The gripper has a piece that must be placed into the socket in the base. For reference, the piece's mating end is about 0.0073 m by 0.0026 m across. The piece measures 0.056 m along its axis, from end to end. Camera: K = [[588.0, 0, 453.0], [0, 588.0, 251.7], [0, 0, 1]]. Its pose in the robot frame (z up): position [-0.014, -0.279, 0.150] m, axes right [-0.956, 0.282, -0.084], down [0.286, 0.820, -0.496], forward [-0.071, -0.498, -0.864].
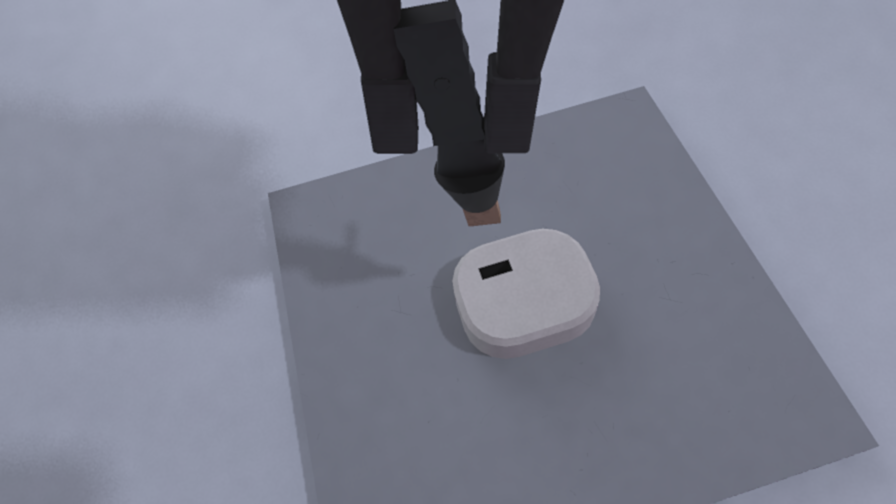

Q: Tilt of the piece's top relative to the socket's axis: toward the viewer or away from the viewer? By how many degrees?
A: 2° toward

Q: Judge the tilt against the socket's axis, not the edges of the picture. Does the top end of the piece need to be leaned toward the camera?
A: No

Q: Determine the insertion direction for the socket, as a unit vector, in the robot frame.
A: [0.00, 0.00, -1.00]

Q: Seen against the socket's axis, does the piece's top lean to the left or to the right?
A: Left

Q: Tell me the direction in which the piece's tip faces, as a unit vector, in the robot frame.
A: [-0.12, 0.00, -0.99]

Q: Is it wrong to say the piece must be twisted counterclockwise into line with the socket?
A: No

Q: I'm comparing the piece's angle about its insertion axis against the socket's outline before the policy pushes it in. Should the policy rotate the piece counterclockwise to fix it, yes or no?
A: Yes.

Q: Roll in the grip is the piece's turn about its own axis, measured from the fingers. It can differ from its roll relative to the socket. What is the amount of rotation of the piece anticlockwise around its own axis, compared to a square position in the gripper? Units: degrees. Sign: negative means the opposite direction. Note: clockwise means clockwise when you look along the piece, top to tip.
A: 0
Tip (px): x=484, y=220
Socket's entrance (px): x=495, y=269
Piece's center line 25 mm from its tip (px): x=464, y=151
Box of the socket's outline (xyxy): [477, 259, 513, 280]
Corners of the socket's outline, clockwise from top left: x=477, y=268, x=508, y=259, x=513, y=270, x=482, y=280
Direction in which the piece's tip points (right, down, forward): [0.19, 0.46, 0.87]
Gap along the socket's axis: 25 mm
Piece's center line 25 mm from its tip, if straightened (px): x=479, y=146
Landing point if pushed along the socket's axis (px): x=488, y=271
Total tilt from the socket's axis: 7°
